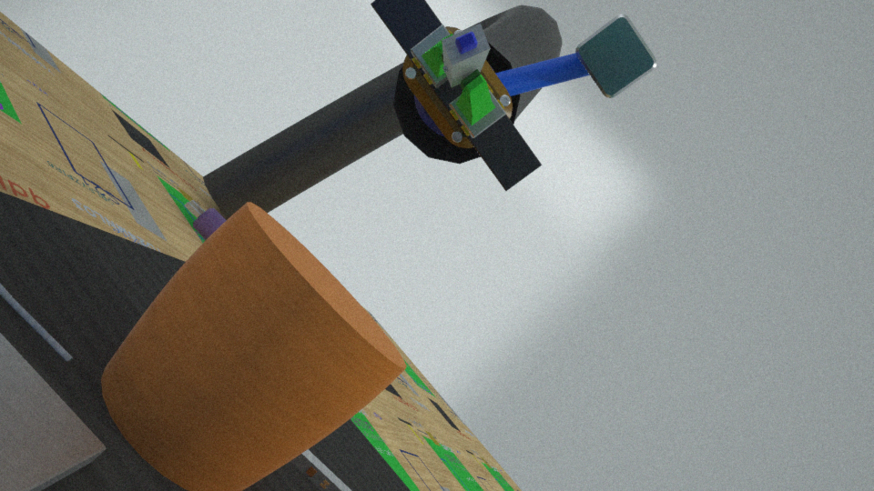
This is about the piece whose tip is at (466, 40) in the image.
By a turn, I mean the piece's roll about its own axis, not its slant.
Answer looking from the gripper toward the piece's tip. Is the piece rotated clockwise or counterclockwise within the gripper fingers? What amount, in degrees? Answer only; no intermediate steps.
14 degrees counterclockwise

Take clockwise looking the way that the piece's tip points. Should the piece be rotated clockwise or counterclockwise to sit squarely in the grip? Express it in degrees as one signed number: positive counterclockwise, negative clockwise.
-14

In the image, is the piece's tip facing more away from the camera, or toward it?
Toward
